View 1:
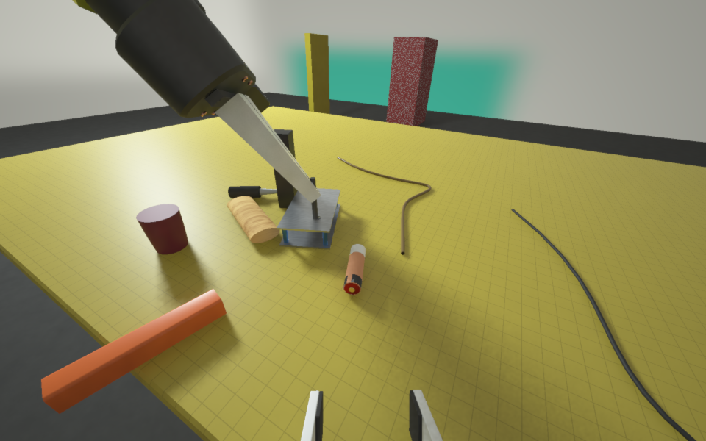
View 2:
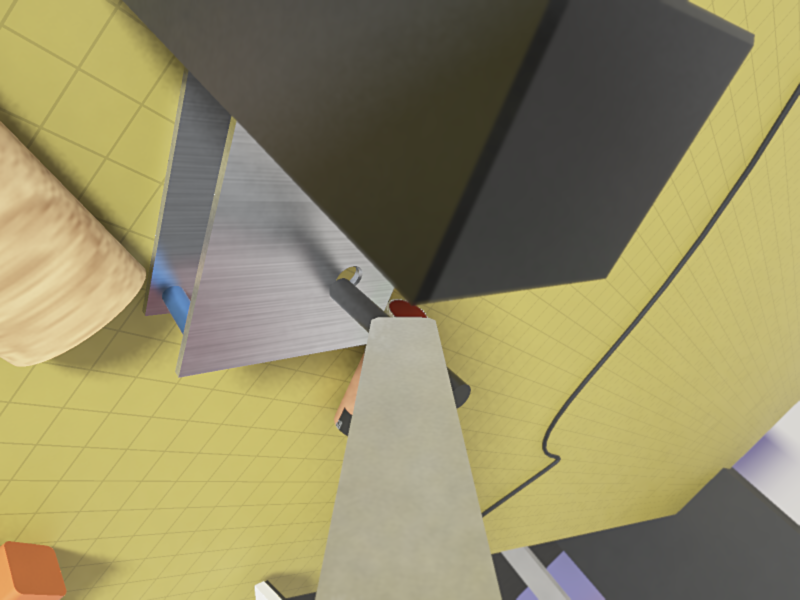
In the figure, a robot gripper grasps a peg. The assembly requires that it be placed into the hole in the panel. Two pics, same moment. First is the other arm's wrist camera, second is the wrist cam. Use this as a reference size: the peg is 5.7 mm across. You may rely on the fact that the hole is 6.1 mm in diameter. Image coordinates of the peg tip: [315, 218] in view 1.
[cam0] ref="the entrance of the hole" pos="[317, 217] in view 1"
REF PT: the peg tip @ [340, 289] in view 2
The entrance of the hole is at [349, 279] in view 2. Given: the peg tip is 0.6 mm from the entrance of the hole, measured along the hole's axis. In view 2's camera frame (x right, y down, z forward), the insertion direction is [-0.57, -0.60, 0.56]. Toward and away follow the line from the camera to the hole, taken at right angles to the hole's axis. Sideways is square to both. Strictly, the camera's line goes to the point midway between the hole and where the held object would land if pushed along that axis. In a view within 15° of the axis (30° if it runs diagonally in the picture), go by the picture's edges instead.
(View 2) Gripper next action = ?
Tilt the peg's tail end 5° to the left and 8° further from the camera, pivoting on its tip. Shift the peg 3 mm to the right. Then push it straight in.
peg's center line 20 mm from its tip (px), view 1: [314, 199]
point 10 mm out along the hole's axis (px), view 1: [317, 209]
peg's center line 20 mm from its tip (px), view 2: [390, 334]
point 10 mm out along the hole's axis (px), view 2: [372, 305]
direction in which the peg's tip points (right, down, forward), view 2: [-0.58, -0.48, 0.66]
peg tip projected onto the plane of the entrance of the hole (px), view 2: [338, 287]
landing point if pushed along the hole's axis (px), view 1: [315, 218]

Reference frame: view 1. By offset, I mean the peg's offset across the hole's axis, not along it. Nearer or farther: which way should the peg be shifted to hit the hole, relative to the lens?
Farther

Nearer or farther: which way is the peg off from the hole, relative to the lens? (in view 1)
Nearer
